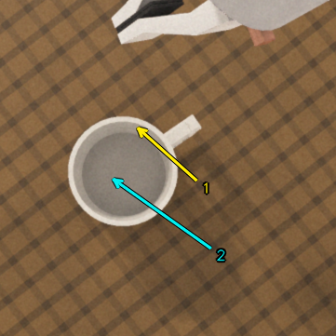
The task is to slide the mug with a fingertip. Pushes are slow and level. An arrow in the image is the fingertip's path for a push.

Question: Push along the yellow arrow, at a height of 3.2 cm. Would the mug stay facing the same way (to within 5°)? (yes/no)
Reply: no
